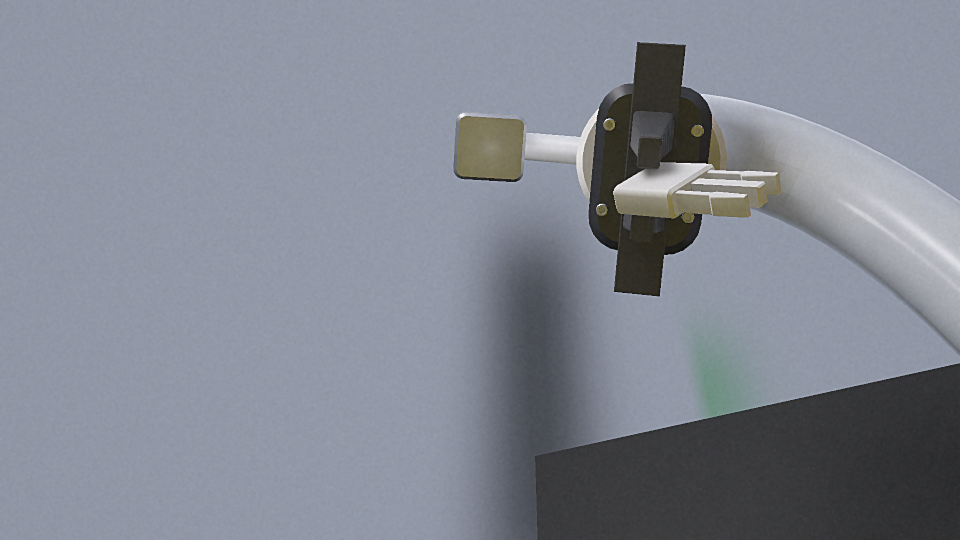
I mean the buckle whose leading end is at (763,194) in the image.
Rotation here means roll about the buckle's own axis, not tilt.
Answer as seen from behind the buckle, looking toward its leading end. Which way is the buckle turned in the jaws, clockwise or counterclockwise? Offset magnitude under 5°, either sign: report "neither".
clockwise

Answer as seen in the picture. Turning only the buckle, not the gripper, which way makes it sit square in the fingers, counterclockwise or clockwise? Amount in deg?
clockwise, 19.9°

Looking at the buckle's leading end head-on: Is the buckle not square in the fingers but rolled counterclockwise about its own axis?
yes
